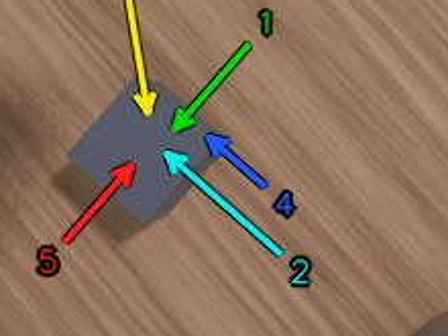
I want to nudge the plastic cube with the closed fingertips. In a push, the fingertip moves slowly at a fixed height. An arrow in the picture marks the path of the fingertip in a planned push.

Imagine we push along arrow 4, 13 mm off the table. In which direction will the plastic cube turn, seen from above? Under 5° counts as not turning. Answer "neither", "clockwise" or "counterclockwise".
counterclockwise
